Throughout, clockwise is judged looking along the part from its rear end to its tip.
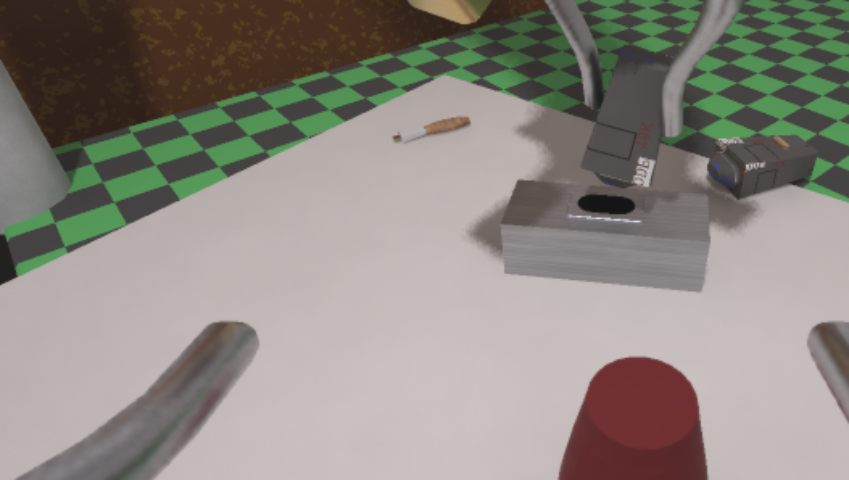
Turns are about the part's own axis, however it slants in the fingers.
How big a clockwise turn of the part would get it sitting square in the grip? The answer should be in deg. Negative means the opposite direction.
30
